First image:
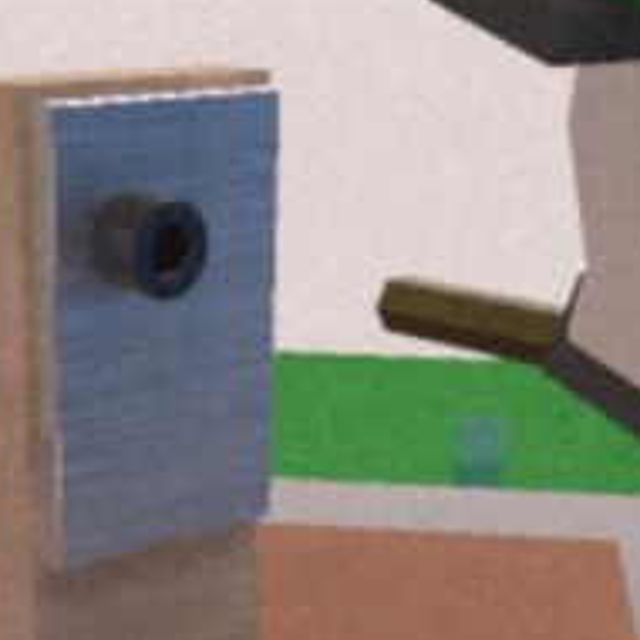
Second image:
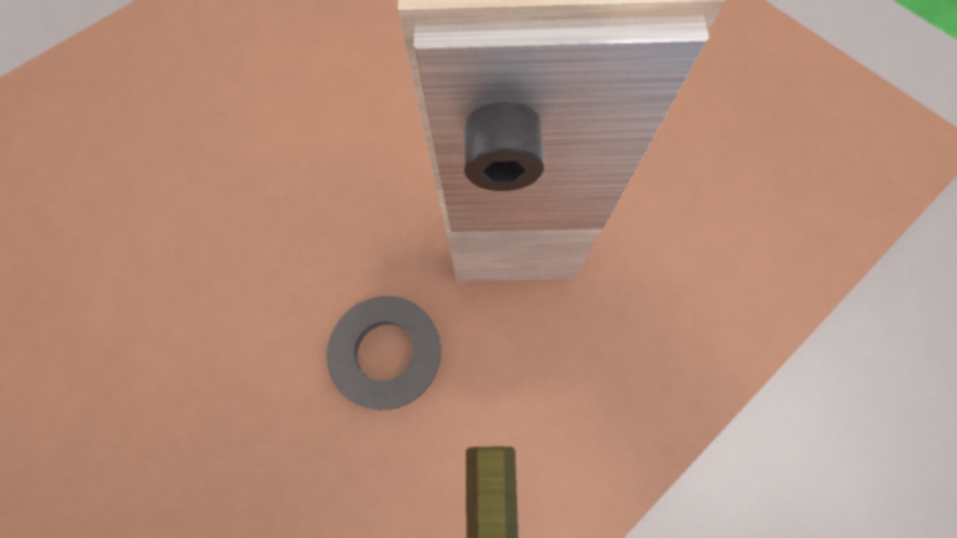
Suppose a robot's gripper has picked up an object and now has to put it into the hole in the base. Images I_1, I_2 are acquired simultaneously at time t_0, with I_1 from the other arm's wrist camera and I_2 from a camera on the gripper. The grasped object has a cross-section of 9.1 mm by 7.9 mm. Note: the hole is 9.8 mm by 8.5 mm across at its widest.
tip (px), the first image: [393, 302]
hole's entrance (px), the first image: [171, 250]
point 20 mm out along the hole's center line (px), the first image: [248, 265]
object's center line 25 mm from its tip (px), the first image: [521, 330]
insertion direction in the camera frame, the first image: [-0.64, -0.31, 0.70]
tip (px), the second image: [490, 446]
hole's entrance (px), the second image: [504, 172]
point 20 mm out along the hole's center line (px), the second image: [506, 255]
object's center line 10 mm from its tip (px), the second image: [491, 507]
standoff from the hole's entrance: 57.4 mm
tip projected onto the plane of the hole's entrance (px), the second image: [485, 173]
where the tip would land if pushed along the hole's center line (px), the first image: [153, 253]

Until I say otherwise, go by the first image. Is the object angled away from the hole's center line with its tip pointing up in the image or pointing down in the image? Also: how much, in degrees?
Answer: 0 degrees

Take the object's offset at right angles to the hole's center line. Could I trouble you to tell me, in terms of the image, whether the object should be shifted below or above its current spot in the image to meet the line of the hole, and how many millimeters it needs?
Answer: Above, 1.2 mm

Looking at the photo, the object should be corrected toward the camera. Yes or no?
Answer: No
